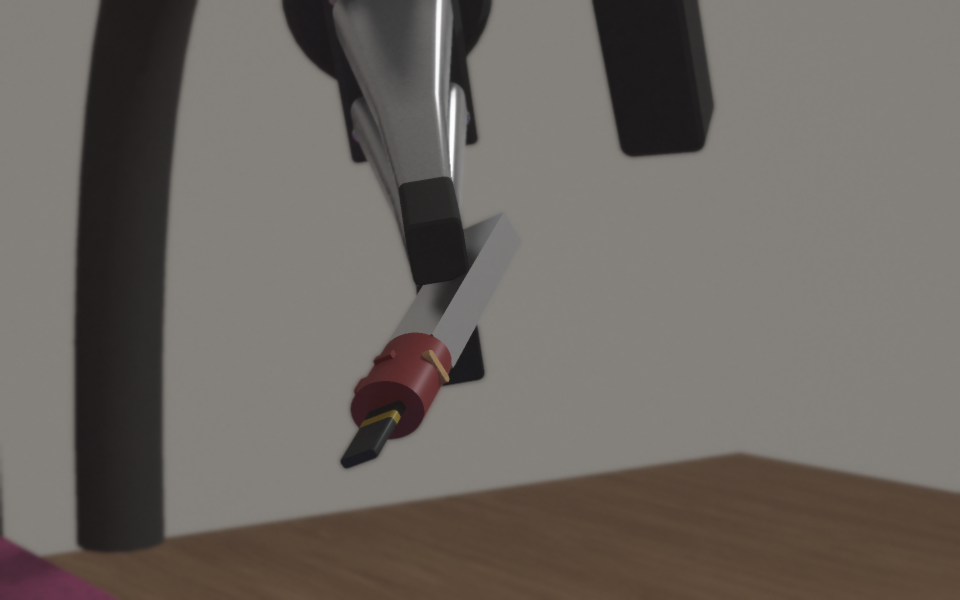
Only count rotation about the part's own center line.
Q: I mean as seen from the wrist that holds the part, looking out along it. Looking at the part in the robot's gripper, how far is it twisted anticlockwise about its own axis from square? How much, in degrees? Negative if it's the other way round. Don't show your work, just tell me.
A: -23
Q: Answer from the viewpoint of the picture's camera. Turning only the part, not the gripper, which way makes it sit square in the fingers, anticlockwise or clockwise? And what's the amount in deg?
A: 23° clockwise
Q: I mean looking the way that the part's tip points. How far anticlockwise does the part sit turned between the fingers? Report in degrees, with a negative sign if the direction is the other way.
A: -23
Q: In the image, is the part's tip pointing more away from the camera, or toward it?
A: Toward
